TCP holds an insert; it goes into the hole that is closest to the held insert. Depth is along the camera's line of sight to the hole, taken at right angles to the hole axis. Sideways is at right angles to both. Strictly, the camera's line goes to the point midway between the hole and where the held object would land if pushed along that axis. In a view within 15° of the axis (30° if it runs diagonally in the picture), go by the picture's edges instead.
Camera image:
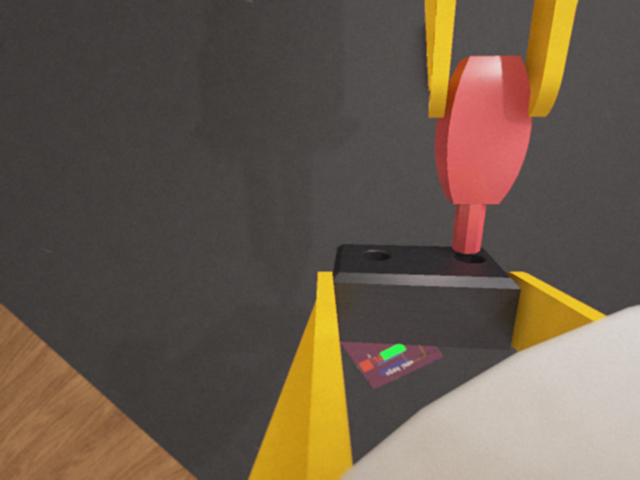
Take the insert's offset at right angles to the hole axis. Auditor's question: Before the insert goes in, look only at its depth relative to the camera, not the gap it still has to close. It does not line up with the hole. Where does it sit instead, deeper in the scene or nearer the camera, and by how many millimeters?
Deeper in the scene, 5 mm
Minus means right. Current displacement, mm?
2 mm
